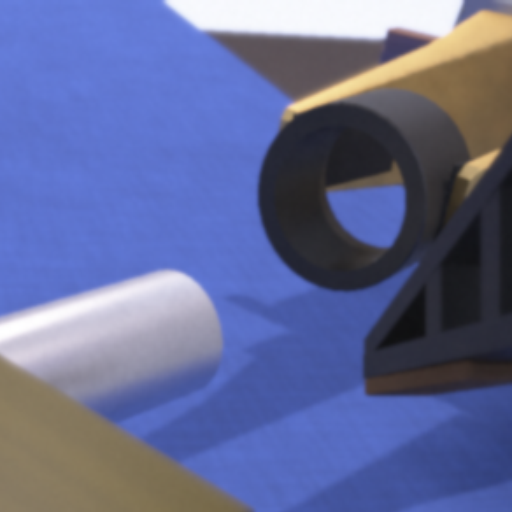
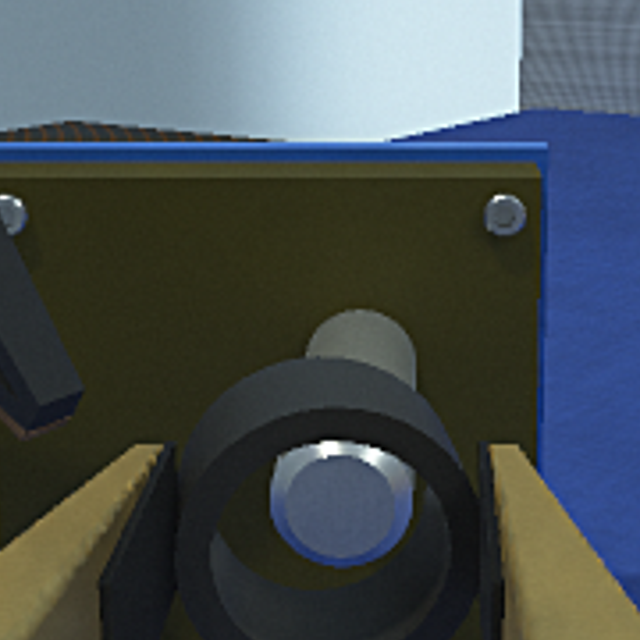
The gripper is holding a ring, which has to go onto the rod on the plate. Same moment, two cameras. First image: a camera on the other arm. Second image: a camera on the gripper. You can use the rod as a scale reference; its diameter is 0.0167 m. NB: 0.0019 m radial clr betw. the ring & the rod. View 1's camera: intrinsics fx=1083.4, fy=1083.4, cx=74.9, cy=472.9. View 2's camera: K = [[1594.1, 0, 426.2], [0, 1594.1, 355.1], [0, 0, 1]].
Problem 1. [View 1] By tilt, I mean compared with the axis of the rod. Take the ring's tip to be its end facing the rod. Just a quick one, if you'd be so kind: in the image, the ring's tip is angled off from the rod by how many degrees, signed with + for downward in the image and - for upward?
+4°
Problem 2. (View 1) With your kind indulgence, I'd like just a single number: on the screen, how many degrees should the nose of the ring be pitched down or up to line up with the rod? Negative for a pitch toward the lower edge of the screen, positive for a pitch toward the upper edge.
+4°
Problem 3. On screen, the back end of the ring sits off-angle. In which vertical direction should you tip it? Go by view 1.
Down
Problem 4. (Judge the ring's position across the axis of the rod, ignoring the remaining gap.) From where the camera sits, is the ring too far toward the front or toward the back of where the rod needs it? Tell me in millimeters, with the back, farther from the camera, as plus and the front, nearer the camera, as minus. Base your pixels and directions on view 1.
-7 mm
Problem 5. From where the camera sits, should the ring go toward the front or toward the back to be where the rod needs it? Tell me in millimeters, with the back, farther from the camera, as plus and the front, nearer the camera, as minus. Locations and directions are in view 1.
+7 mm
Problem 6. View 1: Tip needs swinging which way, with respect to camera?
Away from the camera.
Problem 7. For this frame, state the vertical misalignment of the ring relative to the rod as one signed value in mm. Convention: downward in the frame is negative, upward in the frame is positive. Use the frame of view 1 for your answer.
+11 mm
